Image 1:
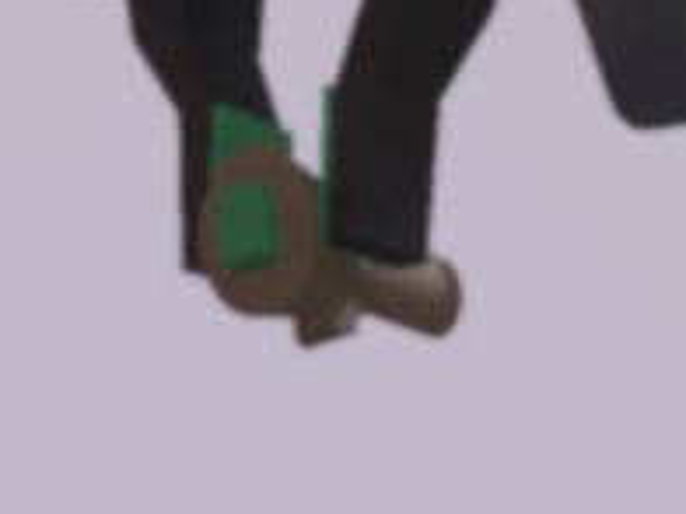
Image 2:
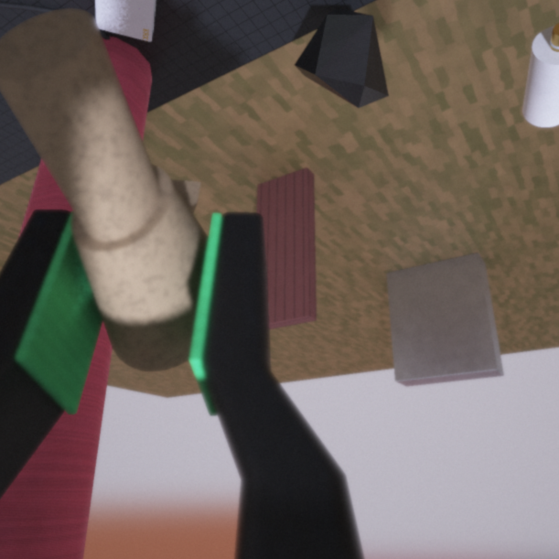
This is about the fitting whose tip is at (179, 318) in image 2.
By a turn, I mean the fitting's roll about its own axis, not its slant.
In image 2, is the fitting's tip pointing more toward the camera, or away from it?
Away

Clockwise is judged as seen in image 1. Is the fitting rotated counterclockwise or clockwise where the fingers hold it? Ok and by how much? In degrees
Counterclockwise, 9.8 degrees

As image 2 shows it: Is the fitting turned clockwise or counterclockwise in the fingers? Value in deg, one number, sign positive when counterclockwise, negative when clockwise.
-9.8
